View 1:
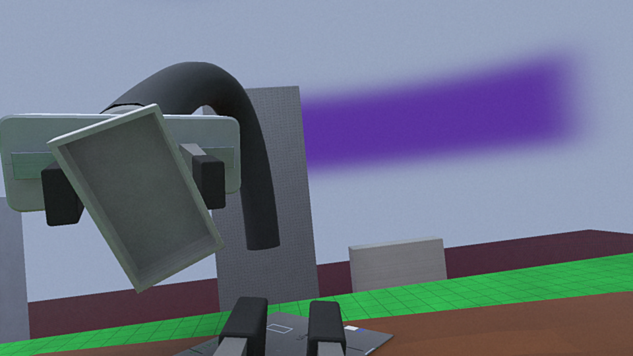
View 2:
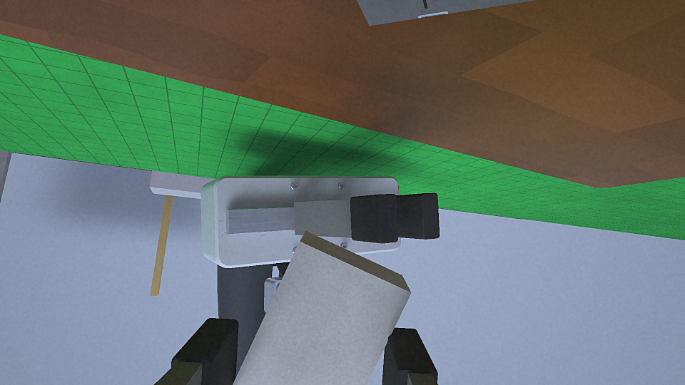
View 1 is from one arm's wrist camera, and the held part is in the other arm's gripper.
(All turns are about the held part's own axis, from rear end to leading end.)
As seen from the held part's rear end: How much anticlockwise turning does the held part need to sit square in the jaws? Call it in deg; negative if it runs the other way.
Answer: 21
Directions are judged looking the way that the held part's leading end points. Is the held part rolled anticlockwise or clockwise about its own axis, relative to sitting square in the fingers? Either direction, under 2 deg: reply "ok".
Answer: clockwise
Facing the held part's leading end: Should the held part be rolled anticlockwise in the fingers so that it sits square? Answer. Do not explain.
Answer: no
